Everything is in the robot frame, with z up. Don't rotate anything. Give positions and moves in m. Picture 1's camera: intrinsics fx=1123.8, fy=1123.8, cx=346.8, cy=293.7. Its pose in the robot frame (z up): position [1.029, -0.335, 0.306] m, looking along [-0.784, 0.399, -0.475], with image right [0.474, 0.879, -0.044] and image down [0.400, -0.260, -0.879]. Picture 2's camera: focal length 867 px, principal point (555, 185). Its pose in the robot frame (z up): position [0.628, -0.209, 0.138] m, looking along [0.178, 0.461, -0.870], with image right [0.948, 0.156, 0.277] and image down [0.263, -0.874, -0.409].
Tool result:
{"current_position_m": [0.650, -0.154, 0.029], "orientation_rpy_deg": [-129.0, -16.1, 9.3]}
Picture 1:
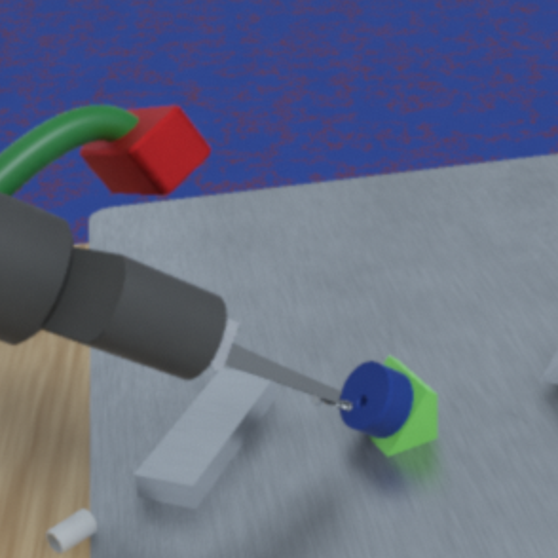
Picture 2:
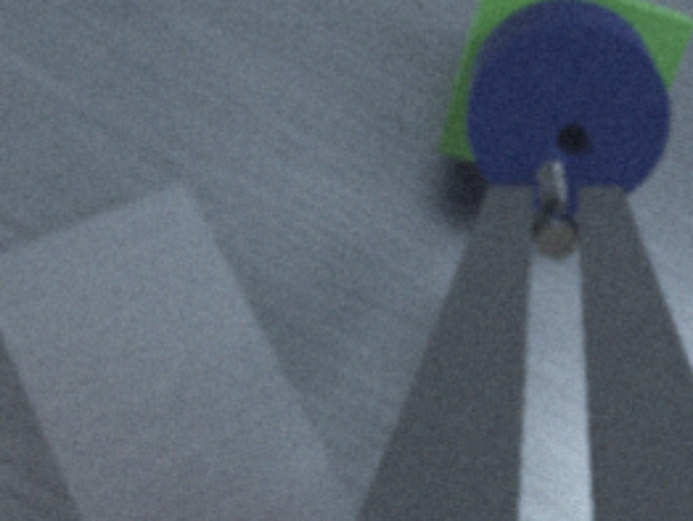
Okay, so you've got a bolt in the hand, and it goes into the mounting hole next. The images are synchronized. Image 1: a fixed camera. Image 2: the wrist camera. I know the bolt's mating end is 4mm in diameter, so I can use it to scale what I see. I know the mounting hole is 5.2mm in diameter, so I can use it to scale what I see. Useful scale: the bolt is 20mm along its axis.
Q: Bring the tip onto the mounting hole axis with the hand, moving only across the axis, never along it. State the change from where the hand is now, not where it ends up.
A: [0.002, 0.003, 0.004]
